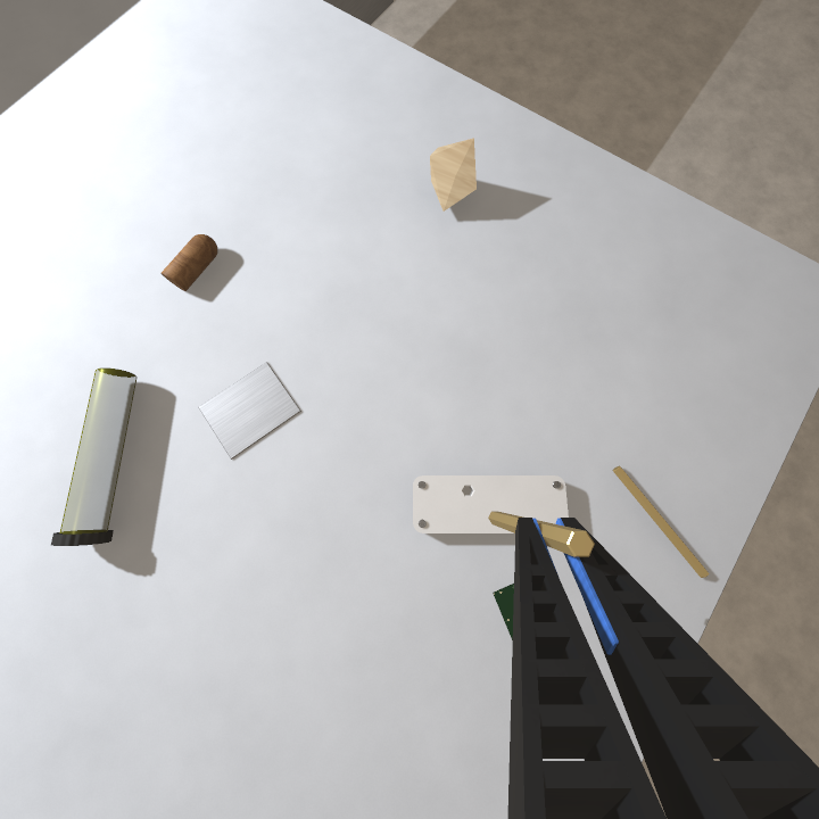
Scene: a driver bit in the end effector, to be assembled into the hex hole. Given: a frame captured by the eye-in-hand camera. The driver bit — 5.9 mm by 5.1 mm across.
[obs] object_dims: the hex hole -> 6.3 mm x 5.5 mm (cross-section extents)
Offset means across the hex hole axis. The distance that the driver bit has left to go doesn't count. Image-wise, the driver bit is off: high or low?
Low
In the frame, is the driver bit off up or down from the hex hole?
down
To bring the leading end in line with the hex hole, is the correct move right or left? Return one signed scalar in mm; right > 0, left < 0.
-0.3
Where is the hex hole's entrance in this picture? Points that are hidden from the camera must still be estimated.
(468, 490)
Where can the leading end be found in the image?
(495, 517)
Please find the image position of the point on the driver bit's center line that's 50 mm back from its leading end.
(536, 530)
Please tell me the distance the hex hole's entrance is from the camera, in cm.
22.4 cm
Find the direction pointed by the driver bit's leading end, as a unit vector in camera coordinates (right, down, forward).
[0.00, 0.22, 0.97]
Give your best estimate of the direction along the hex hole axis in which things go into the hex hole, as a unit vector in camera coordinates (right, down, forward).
[0.00, 0.22, 0.97]
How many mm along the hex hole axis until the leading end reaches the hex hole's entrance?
Hard to tell from nearly end-on: roughly 60 to 83 mm. A side view would settle it.
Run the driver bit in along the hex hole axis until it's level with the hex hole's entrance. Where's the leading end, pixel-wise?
(469, 510)
